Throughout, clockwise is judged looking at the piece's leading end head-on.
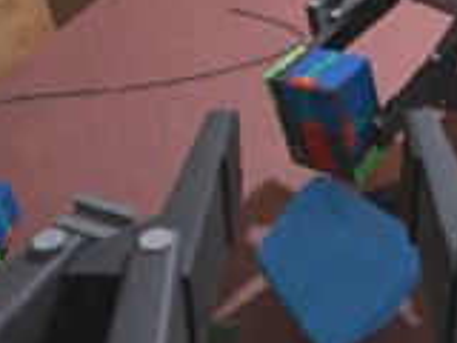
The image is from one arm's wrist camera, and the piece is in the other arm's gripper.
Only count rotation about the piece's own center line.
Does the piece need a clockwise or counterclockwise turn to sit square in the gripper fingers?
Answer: Clockwise
